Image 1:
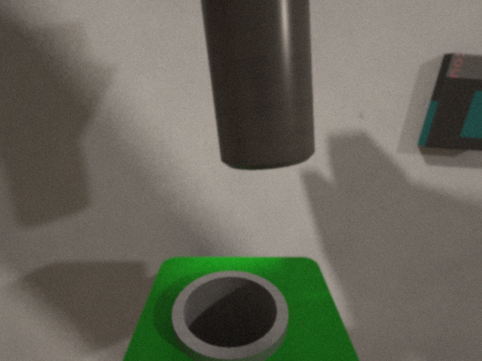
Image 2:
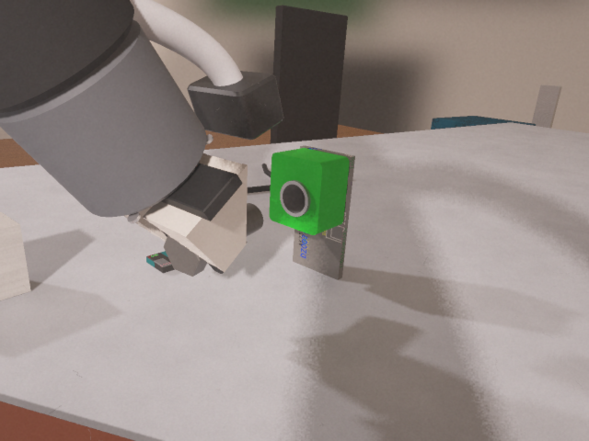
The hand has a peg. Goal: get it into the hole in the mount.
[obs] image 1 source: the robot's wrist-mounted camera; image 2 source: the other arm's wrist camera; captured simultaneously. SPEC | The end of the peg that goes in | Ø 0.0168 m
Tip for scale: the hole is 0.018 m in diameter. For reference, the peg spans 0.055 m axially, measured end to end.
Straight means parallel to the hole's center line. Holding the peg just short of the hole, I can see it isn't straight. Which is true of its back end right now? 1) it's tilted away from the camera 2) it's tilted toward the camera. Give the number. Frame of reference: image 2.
2

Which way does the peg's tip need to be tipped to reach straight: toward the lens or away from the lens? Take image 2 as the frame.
Toward the lens, by 3°.

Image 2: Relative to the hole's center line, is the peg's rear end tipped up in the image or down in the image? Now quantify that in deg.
Down, 7 degrees

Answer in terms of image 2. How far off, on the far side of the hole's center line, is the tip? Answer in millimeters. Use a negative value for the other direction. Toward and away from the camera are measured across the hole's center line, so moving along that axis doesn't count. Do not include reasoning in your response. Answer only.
9.1

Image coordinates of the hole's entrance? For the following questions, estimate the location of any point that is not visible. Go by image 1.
x=230, y=306

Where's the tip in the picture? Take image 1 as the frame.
x=267, y=160

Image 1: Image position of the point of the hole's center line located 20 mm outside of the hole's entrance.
x=229, y=213

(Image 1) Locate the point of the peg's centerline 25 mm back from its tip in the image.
x=254, y=4

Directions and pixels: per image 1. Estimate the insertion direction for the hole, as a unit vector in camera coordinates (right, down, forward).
[0.00, 0.93, 0.36]

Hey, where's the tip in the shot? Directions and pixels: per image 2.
x=252, y=216

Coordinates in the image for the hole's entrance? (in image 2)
x=293, y=198

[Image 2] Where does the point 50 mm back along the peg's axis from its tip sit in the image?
x=188, y=249

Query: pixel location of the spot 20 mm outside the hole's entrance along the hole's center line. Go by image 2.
x=271, y=205

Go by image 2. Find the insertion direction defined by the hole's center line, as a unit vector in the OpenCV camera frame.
[0.64, -0.22, 0.73]

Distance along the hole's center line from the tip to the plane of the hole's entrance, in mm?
27.5 mm

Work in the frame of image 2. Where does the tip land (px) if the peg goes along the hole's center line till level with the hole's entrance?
x=284, y=206

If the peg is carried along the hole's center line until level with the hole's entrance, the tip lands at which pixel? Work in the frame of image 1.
x=262, y=283

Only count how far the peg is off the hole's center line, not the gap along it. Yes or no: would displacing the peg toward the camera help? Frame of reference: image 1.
Yes

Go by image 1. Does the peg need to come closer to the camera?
Yes.
